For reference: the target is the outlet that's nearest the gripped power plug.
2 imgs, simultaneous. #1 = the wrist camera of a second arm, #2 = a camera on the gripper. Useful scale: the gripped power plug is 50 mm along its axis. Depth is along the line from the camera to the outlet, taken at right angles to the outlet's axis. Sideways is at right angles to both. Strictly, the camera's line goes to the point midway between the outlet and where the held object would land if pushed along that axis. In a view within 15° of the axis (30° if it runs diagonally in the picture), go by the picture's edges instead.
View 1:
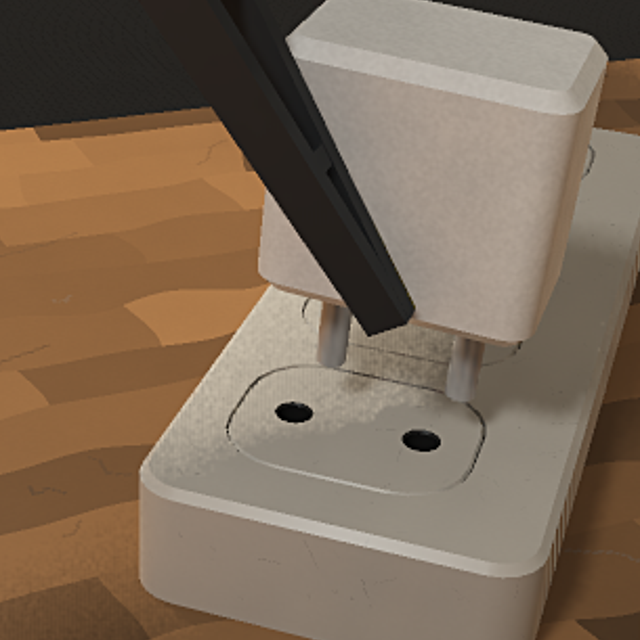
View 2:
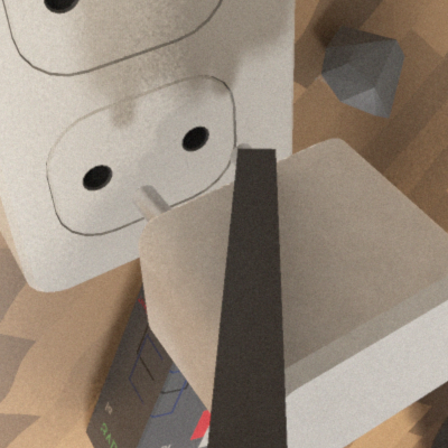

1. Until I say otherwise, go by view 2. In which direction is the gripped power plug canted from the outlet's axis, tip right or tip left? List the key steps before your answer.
Tip at (191, 172)
50 mm back along its center line: (379, 382)
If it were straight, that would be at (365, 391)
The difference has a component of 15.9 px right
At about 7.42 px/mm, that's 15.9 / 7.42 = 2.1 mm
Its back end leans asin(2.1 / 50) = 2° that way, so its tip points left
Answer: left
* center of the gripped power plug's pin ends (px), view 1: (394, 378)
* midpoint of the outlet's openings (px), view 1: (357, 426)
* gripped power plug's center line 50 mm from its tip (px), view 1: (449, 38)
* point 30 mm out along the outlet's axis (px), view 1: (375, 239)
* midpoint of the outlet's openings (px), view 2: (147, 158)
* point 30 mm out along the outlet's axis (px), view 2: (232, 270)
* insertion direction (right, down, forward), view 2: [-0.52, -0.58, 0.62]
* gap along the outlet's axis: 8.5 mm
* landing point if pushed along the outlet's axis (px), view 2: (169, 144)
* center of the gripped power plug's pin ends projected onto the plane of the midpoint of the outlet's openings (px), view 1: (388, 428)
